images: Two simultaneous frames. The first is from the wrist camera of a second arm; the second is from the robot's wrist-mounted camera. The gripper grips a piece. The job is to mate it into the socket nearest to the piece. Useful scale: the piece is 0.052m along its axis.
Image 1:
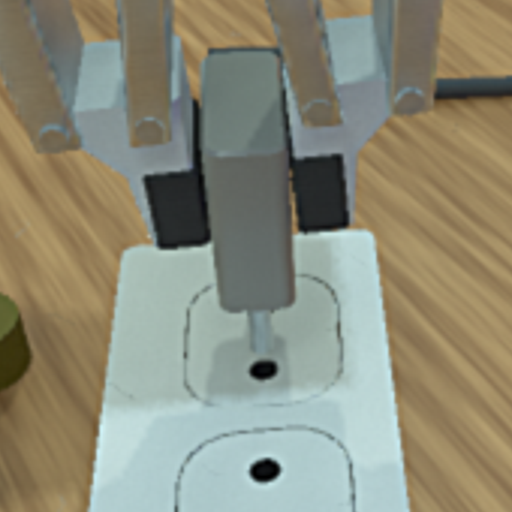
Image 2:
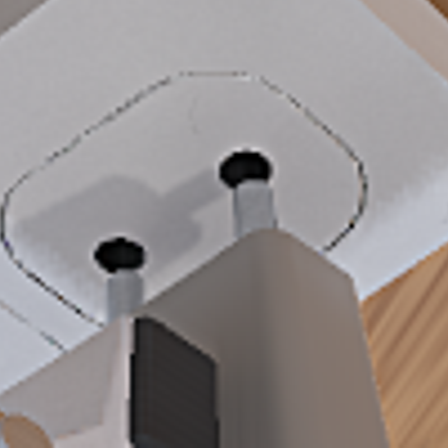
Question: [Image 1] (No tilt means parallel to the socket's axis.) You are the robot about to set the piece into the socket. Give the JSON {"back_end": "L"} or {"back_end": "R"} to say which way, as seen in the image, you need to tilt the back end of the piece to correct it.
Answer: {"back_end": "L"}
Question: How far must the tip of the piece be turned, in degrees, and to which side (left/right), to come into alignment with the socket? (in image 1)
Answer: 2 degrees, right
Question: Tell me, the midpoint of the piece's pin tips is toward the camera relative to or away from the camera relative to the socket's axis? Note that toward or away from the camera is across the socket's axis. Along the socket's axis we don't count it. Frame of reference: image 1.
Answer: Away
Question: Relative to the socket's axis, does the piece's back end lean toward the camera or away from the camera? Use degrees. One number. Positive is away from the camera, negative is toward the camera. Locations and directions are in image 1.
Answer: -1
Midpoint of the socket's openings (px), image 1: (263, 337)
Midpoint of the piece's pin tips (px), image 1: (260, 315)
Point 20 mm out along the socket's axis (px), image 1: (253, 262)
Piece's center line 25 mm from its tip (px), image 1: (252, 218)
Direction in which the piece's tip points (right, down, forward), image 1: [-0.04, 0.77, 0.64]
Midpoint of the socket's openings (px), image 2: (181, 215)
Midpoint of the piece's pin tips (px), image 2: (187, 239)
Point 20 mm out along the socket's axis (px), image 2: (184, 330)
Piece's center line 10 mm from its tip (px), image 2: (191, 298)
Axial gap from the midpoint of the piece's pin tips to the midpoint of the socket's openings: 5 mm
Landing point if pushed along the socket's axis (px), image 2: (187, 211)
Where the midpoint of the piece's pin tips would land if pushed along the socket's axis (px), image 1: (262, 334)
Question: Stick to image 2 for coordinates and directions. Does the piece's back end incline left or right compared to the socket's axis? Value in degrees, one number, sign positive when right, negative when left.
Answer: 1
